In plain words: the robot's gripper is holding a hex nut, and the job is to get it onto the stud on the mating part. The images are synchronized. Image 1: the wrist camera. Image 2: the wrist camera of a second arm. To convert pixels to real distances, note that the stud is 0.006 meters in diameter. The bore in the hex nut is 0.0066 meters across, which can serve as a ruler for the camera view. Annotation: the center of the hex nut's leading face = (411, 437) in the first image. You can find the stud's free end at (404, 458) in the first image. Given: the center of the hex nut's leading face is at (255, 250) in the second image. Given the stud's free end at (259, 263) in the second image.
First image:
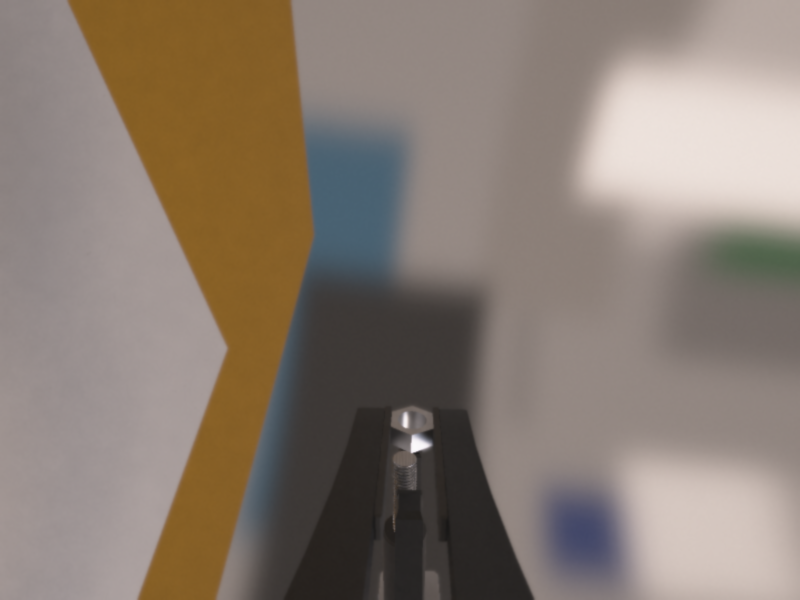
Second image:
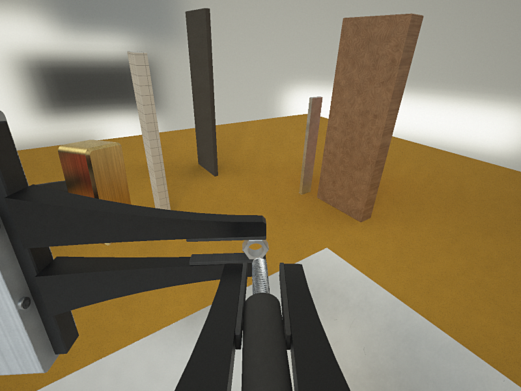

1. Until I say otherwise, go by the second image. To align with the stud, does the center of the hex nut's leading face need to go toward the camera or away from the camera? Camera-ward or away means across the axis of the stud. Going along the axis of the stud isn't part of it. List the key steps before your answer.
The second image: leading end at (255, 250), stud at (259, 263)
The first image: leading end at (411, 437), stud at (404, 458)
Let g be the gap along the axis, d the offset away from the second image's camera, and s the offset to the right in the second image
s ≈ -1.2 mm
In the second image it looks 5.5 mm out along the axis: 0.58 g - 0.82 d - 0.01 s = 5.5
In the first image it looks 4.6 mm out along the axis: 0.76 g + 0.04 d + 0.65 s = 4.6
Solving: g = 7.2 mm, d = -1.6 mm
Answer: Away

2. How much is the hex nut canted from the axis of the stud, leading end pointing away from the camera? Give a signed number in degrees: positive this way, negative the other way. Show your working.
Leading end at (255, 250)
10 mm back along its center line: (254, 237)
If it were straight, that would be at (255, 237)
The difference has a component of 0.6 px toward the camera
At about 1.95 px/mm, that's 0.6 / 1.95 = 0.3 mm
Its tail end leans asin(0.3 / 10) = 2° that way, so its leading end points away from the camera
Answer: 2
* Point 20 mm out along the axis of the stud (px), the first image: (404, 387)
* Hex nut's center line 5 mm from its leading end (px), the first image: (412, 420)
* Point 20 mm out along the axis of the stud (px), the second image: (257, 237)
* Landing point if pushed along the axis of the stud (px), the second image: (256, 260)
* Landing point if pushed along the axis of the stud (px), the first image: (411, 462)

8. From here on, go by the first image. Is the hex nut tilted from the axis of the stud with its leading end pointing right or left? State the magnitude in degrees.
Left, 2°
